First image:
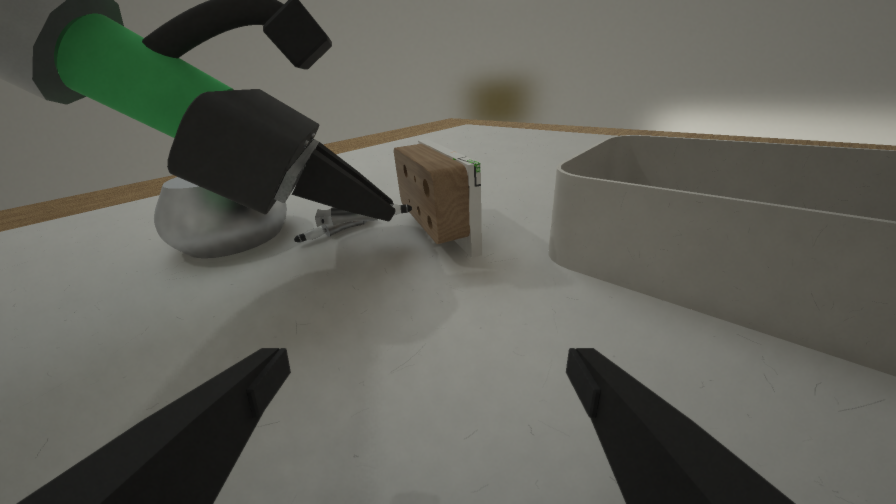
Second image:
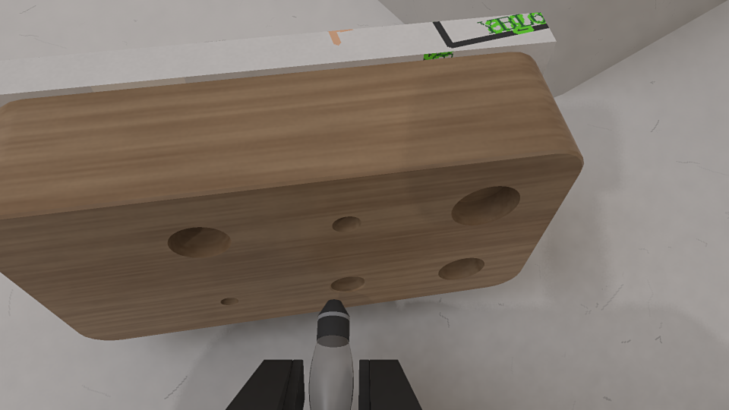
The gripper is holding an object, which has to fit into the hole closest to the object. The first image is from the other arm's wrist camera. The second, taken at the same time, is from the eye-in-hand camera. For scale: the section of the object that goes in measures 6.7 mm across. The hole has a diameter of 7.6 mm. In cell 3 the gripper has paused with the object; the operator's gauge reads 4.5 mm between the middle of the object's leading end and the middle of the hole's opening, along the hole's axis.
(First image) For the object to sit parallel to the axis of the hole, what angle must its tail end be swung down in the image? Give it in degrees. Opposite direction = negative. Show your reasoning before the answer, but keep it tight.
Tip at (411, 208)
50 mm back along its center line: (346, 214)
If it were straight, that would be at (347, 221)
The difference has a component of 7.0 px up in the image
At about 1.34 px/mm, that's 7.0 / 1.34 = 5.2 mm
Its tail end leans asin(5.2 / 50) = 6° that way, so its tip points down in the image
Answer: 6
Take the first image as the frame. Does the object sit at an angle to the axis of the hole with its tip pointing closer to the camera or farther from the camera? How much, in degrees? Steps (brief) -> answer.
If it were straight, the object would be seen about 77° from end-on
It's seen about 84° from end-on
Its tail end leans 84 - 77 = 7° farther from the camera, so its tip points closer to the camera
Answer: closer, 7°
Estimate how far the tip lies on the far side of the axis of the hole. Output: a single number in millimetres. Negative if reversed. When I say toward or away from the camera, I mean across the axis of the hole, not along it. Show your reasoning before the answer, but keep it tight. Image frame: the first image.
The first image: tip at (411, 208), hole at (418, 210)
The second image: tip at (334, 302), hole at (348, 285)
Let g be the gap along the axis, d the offset away from the first image's camera, and s the offset downward in the first image
s ≈ -3.4 mm
In the first image it looks 5.0 mm out along the axis: 0.97 g + 0.25 d = 5.0
In the second image it looks -3.4 mm across the axis (right is positive): -0.95 d + 0.33 s = -3.4
Solving: g = 4.5 mm, d = 2.4 mm
Answer: 2.4
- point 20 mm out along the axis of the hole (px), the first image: (394, 216)
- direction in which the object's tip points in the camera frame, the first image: [0.97, -0.13, 0.20]
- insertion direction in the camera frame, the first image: [0.92, -0.25, 0.31]
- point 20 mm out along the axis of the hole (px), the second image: (362, 376)
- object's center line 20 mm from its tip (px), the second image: (330, 399)
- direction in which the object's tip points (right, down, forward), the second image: [0.00, -0.81, 0.59]
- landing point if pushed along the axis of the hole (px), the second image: (331, 283)
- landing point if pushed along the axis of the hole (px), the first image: (417, 206)
